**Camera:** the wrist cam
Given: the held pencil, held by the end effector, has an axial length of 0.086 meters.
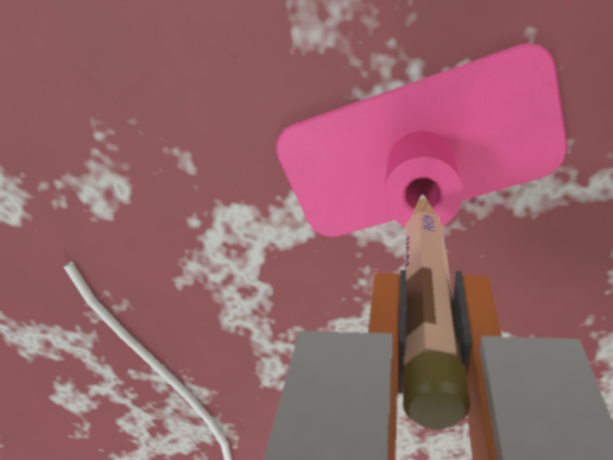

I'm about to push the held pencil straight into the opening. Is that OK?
Yes. It's lined up and straight, so guide it straight in.

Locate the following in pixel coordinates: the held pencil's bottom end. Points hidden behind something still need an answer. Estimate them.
[422, 196]

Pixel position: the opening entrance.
[422, 195]

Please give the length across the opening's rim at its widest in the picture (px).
36

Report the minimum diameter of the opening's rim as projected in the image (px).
33

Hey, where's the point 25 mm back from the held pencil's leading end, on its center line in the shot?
[424, 232]

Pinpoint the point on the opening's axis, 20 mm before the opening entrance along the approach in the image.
[424, 222]

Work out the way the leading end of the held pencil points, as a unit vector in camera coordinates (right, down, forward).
[0.06, -0.50, 0.87]

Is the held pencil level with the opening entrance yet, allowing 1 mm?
yes

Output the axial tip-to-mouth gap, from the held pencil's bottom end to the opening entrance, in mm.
0.2

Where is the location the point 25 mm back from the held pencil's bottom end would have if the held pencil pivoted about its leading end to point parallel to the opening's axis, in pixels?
[424, 232]

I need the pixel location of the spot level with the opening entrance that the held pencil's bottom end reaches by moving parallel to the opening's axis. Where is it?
[422, 196]

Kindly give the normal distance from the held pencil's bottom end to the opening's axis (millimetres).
0.3
